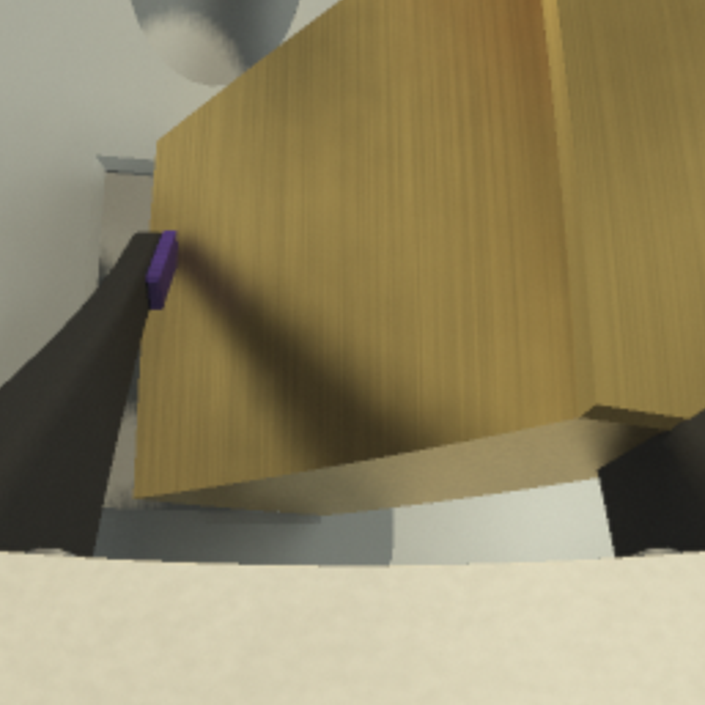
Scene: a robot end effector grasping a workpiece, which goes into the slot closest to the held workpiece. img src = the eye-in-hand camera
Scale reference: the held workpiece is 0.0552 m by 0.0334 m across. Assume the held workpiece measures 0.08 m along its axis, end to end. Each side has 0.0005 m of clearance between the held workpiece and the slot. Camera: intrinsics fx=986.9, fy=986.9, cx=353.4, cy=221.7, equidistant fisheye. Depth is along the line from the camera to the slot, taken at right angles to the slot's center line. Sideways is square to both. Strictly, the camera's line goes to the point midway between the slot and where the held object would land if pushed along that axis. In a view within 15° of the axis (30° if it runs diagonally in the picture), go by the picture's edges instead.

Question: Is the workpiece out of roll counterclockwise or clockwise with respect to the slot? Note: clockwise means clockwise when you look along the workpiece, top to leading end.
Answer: clockwise
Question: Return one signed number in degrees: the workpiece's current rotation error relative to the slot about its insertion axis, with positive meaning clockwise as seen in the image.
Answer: 1.6
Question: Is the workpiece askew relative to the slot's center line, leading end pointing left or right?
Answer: left
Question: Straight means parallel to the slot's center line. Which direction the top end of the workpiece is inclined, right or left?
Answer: It is inclined to the right.
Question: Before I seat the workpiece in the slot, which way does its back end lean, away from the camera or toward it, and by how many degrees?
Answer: Away from the camera, by 10.6 degrees.
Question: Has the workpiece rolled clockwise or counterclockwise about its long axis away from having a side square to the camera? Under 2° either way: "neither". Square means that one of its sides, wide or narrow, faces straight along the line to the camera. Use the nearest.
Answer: clockwise
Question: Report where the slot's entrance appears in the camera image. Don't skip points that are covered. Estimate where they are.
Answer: [202, 335]
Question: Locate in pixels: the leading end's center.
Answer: [236, 331]
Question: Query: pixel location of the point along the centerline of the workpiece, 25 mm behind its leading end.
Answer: [333, 292]
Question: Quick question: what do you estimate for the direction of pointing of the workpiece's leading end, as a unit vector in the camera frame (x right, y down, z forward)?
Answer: [-0.61, 0.30, 0.73]
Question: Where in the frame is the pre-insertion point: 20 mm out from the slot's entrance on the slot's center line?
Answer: [220, 300]
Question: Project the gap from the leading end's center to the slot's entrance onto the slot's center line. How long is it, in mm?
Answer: 6.1 mm
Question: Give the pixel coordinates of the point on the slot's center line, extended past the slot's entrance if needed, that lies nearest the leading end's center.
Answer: [207, 325]
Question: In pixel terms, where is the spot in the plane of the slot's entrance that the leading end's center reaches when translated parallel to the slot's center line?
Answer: [230, 341]
